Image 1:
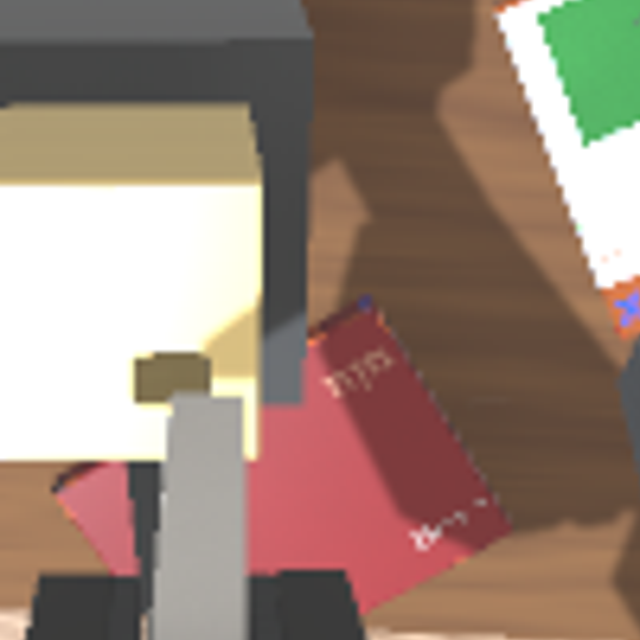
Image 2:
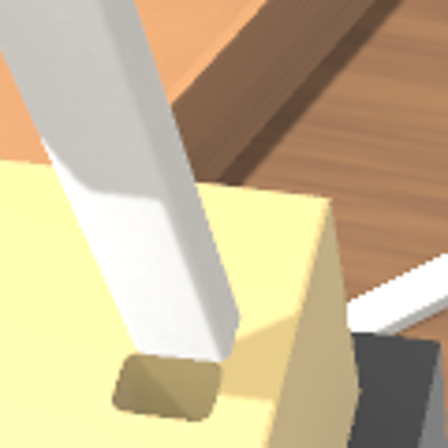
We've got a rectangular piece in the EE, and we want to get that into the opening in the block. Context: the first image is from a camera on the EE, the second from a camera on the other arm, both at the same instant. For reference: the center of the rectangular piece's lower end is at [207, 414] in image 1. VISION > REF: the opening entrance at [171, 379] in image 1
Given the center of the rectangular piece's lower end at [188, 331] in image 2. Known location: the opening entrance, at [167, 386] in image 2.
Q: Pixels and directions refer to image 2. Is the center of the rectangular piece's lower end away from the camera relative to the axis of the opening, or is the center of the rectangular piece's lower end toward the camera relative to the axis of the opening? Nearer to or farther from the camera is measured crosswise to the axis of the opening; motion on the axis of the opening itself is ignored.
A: toward
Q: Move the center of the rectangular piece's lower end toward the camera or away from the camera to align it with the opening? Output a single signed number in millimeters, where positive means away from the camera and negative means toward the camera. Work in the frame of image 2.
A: 2.1
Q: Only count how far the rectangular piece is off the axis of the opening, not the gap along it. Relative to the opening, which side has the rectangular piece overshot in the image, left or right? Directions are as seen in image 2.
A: Right
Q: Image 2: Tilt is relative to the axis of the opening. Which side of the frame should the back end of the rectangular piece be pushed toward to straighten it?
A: Right
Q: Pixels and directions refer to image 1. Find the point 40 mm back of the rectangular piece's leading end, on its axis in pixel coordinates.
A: [200, 589]
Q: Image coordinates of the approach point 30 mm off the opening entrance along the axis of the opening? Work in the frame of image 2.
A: [89, 168]
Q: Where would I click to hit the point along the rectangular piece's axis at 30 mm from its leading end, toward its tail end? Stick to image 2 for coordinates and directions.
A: [89, 81]
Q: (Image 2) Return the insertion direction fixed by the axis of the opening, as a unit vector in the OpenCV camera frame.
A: [0.04, 0.43, 0.90]
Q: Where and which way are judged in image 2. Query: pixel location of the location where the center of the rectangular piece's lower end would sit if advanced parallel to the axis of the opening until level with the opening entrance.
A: [208, 393]
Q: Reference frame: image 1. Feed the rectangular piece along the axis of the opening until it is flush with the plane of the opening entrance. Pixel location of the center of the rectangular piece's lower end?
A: [204, 380]
